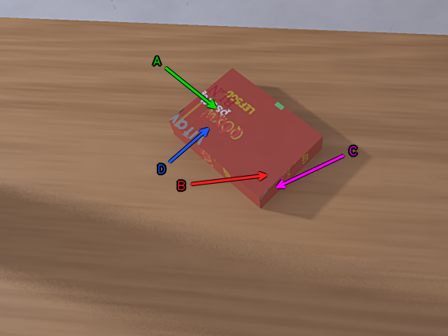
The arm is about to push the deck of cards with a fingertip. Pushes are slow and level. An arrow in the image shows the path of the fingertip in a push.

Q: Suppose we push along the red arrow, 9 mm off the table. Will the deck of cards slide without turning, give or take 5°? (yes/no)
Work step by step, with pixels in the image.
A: The push goes from (191, 184) to (265, 175).
In the image, it goes mostly right.
The center of mass is at (245, 134).
The push's line passes below the center of mass.
Pushing right, below the center of mass, turns it counterclockwise.
Answer: no
